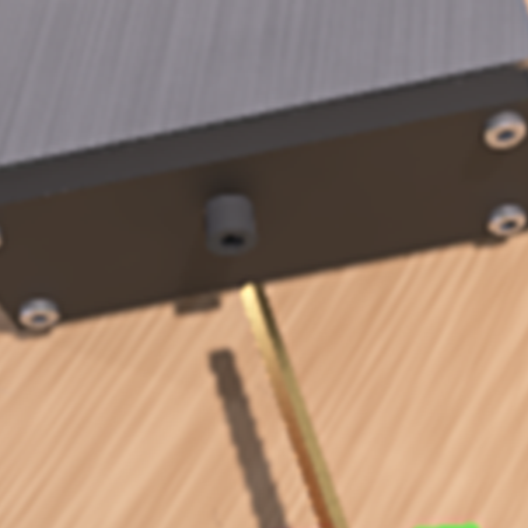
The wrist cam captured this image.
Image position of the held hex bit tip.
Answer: (252, 290)
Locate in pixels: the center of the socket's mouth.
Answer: (231, 242)
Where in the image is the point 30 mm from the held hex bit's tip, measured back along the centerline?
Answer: (315, 475)
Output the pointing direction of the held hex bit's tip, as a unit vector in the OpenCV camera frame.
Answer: [-0.33, -0.76, 0.56]
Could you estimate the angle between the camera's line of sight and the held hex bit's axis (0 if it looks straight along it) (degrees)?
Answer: 59°
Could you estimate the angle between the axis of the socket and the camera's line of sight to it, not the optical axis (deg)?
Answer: 57°
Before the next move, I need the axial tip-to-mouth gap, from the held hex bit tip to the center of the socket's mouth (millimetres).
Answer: 7.4 mm
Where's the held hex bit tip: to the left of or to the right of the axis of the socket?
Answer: Right
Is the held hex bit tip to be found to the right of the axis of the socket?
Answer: Yes
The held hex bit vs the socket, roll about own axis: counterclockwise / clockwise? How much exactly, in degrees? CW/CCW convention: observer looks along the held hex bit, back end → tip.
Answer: Hard to tell from this view: probably between 14° clockwise and 41° counterclockwise. I'd look again from closer, or from another side.
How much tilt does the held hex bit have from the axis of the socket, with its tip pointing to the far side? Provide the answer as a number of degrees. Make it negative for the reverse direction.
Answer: +1
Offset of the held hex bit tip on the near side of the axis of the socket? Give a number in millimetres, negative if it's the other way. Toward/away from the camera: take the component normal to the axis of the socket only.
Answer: -2.3
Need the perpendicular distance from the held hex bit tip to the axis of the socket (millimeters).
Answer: 3.2 mm
